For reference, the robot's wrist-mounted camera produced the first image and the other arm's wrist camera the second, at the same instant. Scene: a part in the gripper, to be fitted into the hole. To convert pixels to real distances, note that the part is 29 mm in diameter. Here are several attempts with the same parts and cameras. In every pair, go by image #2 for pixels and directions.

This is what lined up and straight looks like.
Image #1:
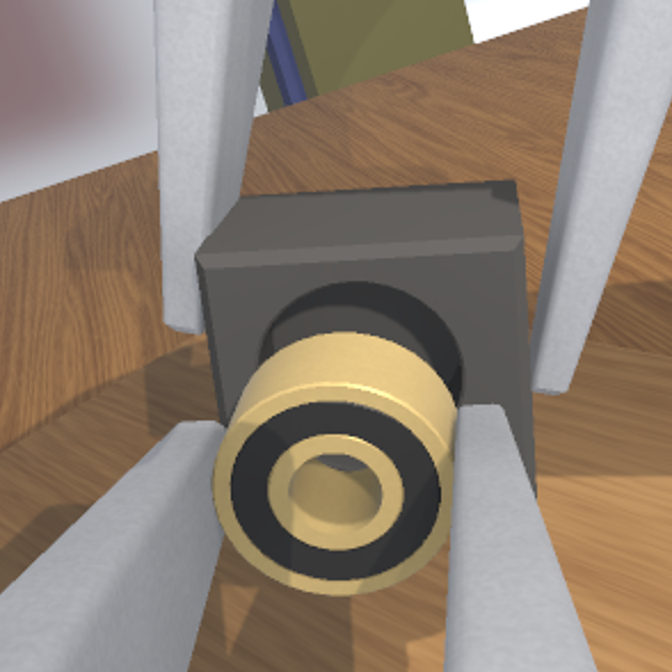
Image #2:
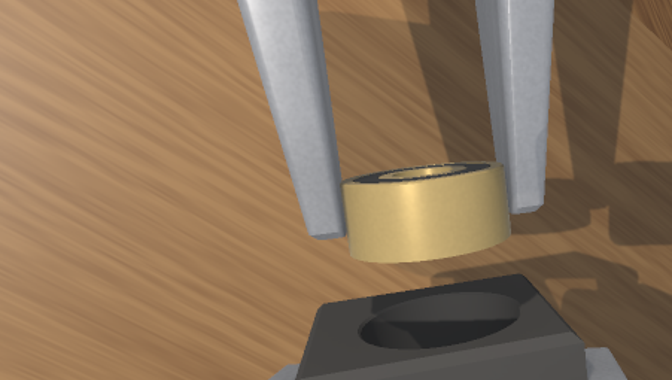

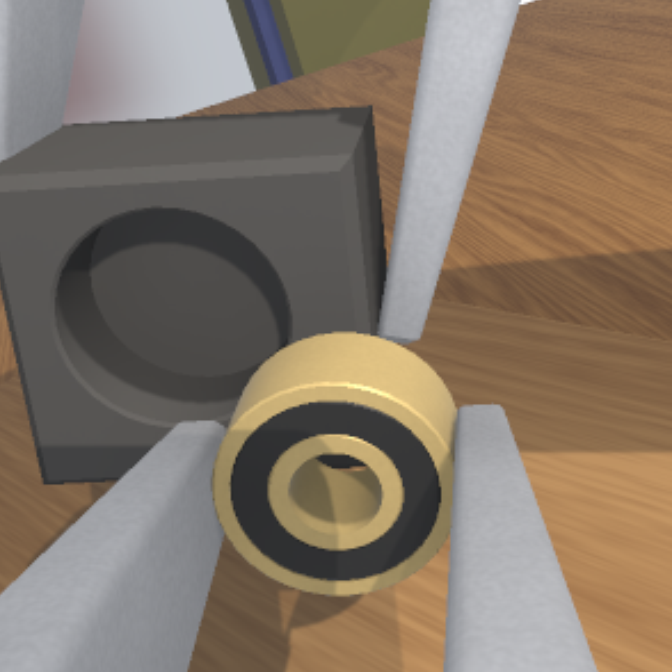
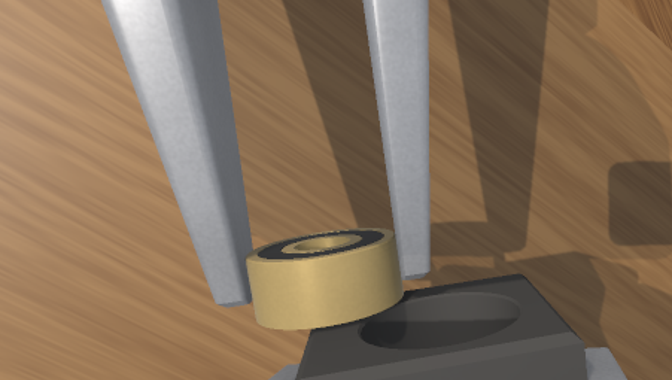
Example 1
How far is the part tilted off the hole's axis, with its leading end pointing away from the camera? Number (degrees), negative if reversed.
0
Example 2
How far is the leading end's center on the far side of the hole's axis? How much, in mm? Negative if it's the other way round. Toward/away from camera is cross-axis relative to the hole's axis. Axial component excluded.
17.5

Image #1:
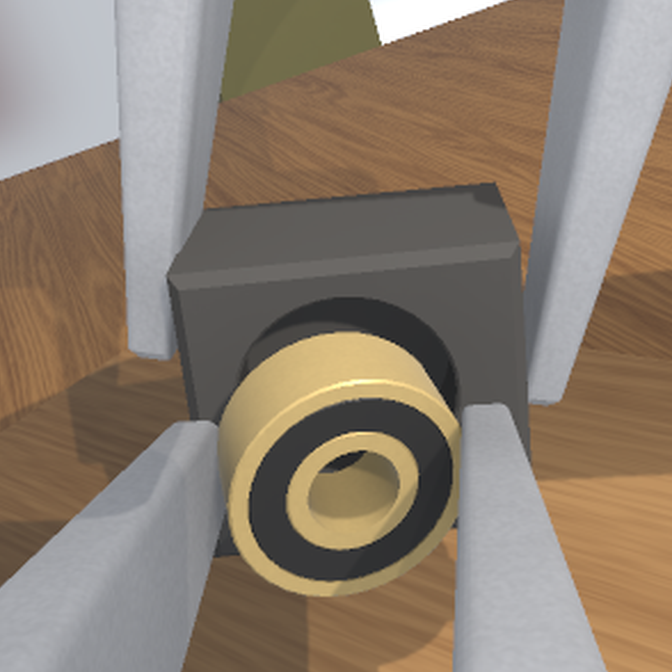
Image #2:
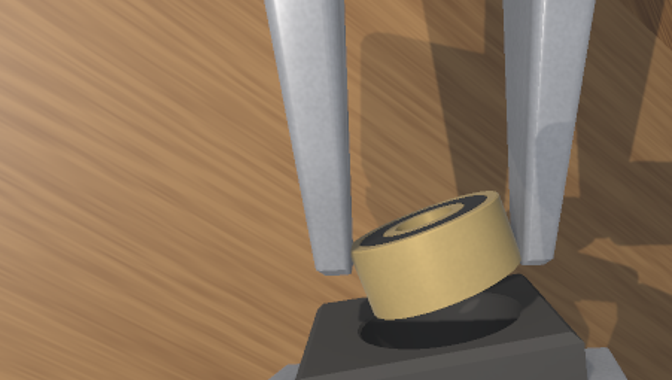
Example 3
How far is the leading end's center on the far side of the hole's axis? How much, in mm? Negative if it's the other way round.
1.5
